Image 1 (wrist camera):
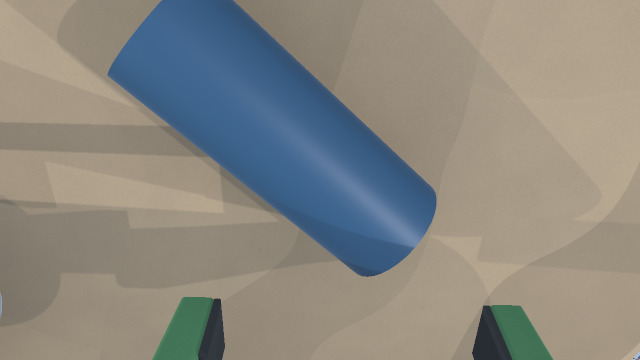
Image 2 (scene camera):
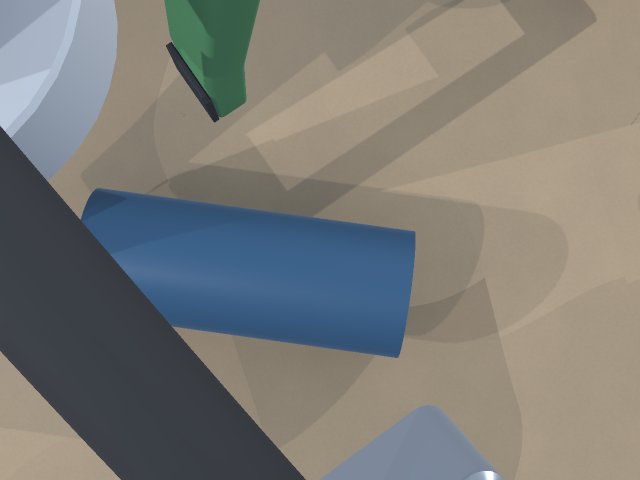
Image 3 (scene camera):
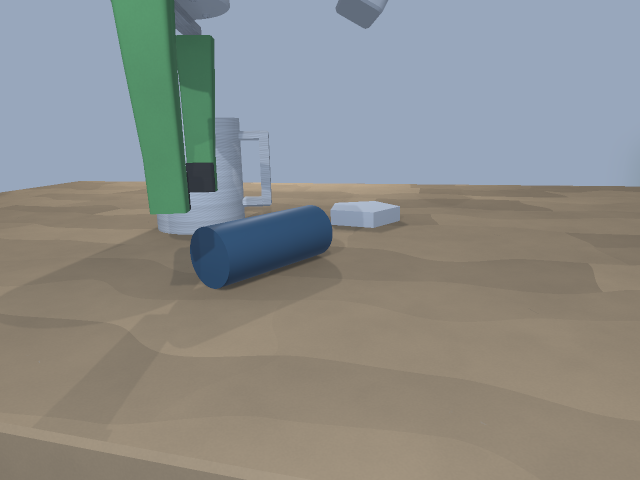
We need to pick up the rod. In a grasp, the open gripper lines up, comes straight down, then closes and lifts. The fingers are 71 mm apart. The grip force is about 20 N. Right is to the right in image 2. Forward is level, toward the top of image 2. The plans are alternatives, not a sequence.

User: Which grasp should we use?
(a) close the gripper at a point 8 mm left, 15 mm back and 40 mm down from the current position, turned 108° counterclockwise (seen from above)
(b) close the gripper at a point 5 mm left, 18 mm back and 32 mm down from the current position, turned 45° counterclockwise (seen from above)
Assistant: (b)
